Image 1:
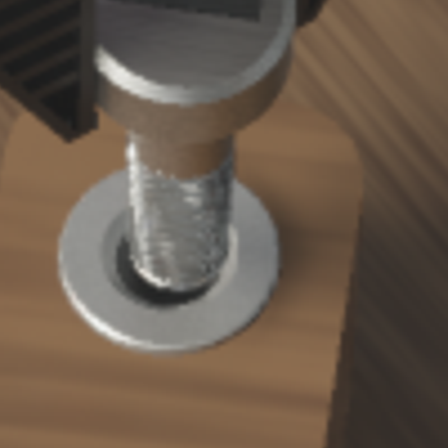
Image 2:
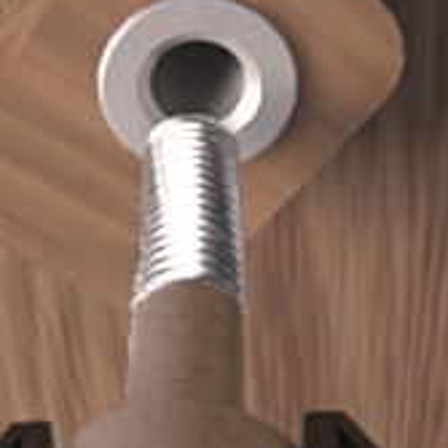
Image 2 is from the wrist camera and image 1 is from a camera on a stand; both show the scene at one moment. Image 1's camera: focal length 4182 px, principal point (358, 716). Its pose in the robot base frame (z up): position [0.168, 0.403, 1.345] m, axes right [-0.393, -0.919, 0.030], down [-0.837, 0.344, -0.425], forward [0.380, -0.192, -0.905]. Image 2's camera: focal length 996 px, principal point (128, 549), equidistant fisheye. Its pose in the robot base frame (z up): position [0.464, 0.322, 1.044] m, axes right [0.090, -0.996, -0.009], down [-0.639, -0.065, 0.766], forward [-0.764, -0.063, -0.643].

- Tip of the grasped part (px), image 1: (179, 244)
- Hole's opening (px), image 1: (169, 252)
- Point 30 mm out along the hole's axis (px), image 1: (166, 110)
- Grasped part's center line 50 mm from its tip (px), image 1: (183, 52)
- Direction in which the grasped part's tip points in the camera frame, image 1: [-0.05, 0.29, 0.96]
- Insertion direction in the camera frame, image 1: [-0.03, 0.42, 0.90]
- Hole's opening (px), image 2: (198, 88)
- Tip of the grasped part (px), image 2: (192, 151)
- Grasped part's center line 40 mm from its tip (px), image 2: (186, 384)
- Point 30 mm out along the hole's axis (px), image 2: (212, 199)
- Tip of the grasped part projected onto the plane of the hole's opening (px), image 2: (189, 120)
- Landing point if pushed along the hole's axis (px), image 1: (180, 286)
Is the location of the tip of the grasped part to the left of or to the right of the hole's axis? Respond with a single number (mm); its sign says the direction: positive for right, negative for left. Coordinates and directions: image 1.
1.2
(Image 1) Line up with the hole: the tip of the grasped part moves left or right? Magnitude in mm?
Left, 1.2 mm
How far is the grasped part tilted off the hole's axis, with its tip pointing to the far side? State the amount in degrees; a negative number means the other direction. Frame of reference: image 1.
8
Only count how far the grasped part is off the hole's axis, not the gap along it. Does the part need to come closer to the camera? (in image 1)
No.
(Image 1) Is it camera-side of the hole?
Yes.
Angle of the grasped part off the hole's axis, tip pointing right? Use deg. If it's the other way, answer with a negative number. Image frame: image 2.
4
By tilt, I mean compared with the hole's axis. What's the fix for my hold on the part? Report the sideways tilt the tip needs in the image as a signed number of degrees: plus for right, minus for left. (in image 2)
-4°
